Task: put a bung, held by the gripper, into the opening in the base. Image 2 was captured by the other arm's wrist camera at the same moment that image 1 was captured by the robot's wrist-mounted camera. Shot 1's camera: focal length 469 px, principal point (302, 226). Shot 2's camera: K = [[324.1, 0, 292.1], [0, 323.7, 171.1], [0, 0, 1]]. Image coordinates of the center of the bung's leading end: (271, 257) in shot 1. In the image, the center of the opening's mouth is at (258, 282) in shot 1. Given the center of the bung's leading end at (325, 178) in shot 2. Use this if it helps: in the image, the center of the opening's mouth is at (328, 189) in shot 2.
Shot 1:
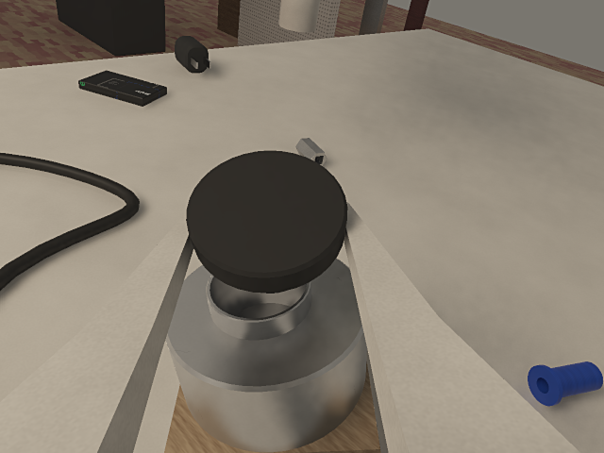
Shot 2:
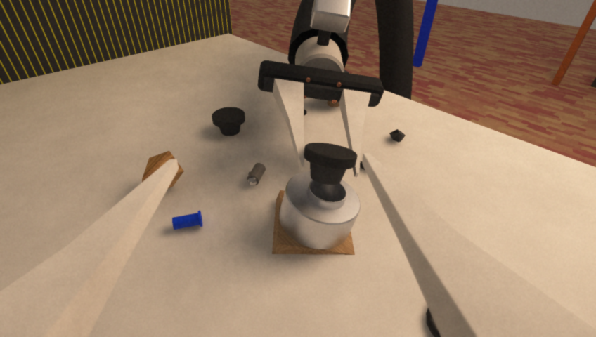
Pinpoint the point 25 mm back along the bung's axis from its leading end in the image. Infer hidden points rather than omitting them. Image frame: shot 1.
(267, 209)
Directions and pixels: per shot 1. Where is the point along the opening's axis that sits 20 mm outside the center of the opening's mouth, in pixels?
(251, 234)
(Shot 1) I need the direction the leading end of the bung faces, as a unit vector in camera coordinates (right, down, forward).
[0.00, 0.59, 0.81]
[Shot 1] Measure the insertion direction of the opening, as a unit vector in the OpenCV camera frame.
[0.05, 0.81, 0.58]
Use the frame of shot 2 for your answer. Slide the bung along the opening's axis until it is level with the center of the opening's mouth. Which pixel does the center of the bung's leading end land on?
(322, 188)
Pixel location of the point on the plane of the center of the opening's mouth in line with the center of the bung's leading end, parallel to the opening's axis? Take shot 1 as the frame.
(274, 281)
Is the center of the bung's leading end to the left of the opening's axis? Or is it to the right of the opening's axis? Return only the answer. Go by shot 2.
left
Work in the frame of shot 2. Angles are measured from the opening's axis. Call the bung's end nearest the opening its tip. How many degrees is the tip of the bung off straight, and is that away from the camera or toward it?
17°, toward the camera
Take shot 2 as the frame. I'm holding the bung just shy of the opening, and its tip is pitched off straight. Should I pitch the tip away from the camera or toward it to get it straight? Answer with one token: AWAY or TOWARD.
AWAY
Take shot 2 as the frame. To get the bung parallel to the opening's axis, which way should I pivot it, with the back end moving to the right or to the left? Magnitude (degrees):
right, 8°
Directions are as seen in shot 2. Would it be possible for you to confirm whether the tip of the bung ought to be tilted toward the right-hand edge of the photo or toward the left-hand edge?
It ought to be tilted toward the left-hand edge.
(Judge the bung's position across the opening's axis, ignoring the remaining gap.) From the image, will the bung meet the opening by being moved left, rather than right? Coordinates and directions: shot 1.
Yes
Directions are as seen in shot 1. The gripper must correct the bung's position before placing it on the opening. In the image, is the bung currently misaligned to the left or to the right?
To the right
